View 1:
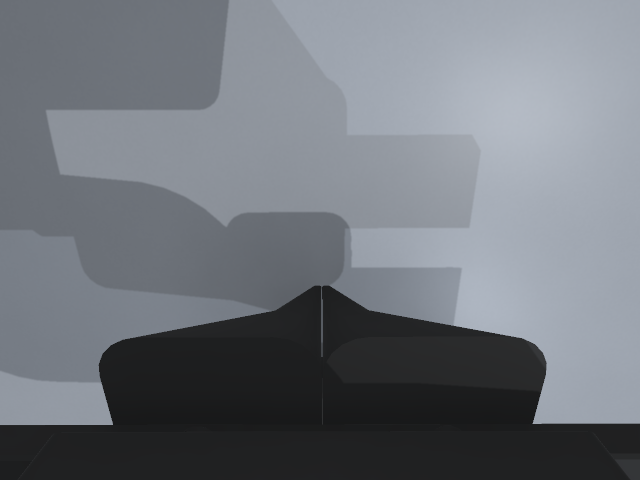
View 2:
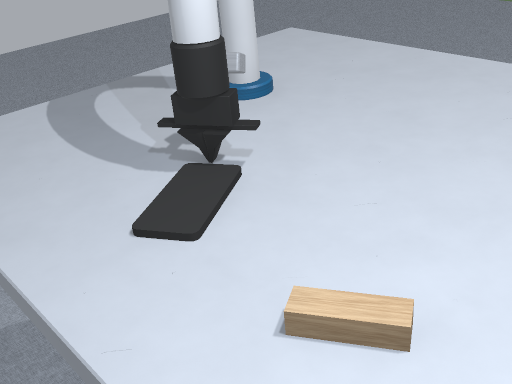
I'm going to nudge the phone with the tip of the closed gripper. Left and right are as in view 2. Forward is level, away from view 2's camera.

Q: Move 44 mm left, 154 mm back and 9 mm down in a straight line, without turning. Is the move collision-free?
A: No.
